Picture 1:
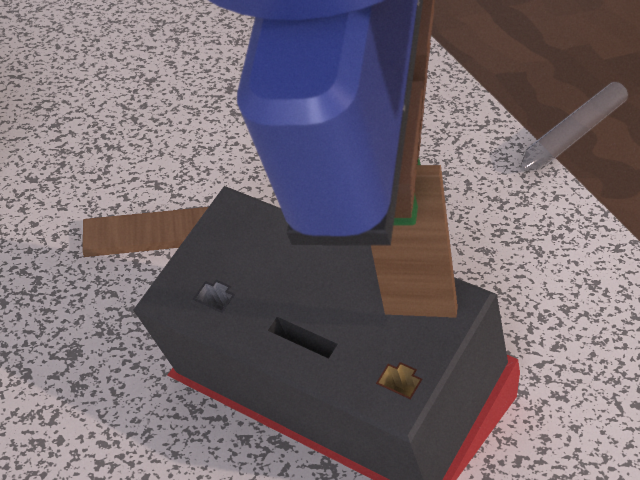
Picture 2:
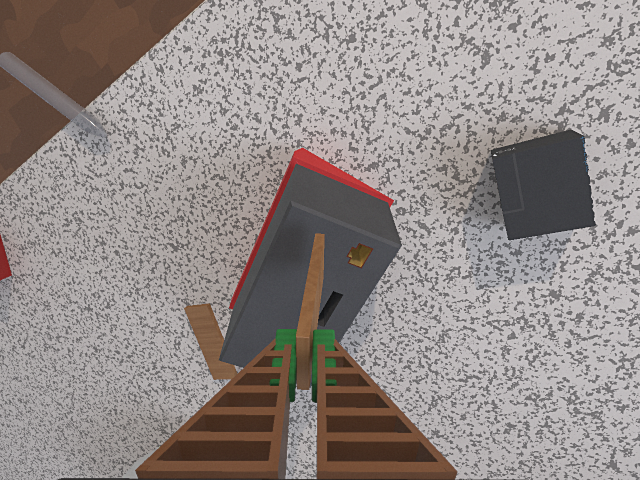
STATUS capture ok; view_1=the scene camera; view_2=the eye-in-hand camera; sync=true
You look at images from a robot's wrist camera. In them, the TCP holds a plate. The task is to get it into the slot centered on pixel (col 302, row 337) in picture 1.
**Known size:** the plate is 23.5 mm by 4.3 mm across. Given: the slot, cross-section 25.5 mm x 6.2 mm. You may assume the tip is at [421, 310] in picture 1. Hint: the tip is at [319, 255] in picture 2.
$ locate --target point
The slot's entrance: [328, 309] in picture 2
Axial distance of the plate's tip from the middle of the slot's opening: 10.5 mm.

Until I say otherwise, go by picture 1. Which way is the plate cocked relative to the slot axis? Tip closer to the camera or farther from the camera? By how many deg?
3.0° closer
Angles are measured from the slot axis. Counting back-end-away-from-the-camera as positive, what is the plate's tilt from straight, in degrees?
3.0 degrees
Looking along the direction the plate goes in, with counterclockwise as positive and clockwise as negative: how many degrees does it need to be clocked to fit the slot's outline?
-23.3°
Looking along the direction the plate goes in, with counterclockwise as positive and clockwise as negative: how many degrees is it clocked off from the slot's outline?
23.3°
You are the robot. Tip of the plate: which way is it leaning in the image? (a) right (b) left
b
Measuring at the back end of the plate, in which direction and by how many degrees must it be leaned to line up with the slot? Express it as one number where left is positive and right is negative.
+3.9°
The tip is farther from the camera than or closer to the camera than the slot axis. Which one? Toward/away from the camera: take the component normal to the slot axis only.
closer
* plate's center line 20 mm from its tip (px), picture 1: [415, 275]
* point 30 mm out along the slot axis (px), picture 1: [281, 292]
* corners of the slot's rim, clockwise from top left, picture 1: [276, 316], [338, 344], [328, 358], [267, 330]
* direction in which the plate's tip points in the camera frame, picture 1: [0.16, 0.61, 0.78]
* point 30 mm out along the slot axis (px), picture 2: [329, 349]
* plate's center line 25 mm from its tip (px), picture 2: [315, 285]
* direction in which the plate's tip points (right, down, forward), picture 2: [0.07, -0.48, 0.87]
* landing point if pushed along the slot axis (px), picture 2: [319, 244]
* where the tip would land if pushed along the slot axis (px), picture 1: [425, 326]
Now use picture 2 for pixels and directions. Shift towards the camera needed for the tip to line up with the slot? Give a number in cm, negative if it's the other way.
-4.23
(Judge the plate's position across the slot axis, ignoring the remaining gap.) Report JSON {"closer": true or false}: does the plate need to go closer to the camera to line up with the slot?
{"closer": false}
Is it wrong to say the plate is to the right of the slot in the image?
Yes
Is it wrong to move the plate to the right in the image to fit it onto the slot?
No
